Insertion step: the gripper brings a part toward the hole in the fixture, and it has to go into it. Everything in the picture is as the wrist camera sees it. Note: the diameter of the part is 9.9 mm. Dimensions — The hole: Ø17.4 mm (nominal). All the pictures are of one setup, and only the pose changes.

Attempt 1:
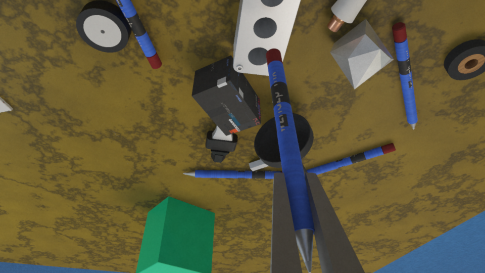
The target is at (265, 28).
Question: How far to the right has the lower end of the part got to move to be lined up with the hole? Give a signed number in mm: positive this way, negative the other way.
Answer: -4
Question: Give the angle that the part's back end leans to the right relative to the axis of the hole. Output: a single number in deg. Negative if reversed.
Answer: 2
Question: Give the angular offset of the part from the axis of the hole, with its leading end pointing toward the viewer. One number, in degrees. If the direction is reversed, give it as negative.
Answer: 0
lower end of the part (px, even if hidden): (273, 53)
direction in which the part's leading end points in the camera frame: [-0.04, -0.76, 0.65]
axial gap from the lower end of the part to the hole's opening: 32 mm

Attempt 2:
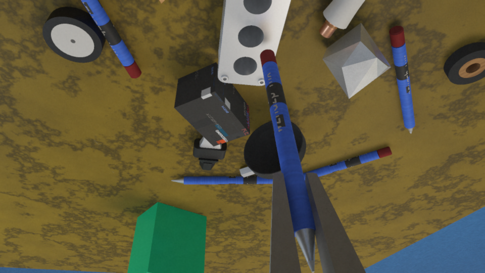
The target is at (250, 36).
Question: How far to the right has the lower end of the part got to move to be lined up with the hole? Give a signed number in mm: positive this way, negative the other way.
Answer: -10
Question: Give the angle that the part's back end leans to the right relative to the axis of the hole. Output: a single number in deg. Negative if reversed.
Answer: 3
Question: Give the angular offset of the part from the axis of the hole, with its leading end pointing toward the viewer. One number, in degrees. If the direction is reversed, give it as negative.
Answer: -3
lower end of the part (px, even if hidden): (267, 54)
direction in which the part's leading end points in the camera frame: [-0.08, -0.75, 0.65]
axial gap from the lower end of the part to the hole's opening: 9 mm
